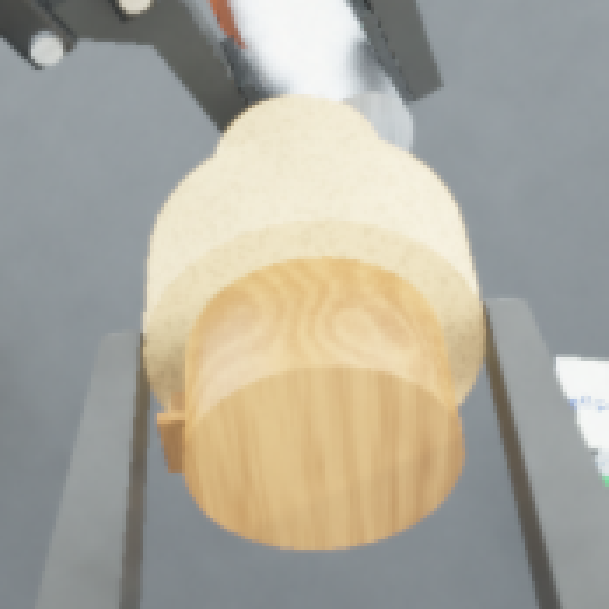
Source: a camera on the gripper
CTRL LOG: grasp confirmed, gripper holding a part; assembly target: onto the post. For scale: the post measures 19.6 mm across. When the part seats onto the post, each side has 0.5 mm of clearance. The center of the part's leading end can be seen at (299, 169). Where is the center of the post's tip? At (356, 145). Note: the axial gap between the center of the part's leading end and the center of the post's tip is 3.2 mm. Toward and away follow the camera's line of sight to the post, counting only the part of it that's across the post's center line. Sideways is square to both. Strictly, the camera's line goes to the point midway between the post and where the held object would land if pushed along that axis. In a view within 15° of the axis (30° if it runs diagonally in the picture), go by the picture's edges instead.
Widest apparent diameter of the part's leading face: 170 px
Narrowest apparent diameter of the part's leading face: 142 px
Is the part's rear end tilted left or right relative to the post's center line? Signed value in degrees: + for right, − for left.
-11
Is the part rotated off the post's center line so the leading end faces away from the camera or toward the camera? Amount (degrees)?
Away, 8°
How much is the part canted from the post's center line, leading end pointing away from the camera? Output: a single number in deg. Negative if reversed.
8
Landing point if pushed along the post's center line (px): (294, 157)
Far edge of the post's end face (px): (375, 186)
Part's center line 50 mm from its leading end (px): (317, 390)
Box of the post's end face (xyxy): [299, 93, 413, 194]
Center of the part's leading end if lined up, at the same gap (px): (362, 157)
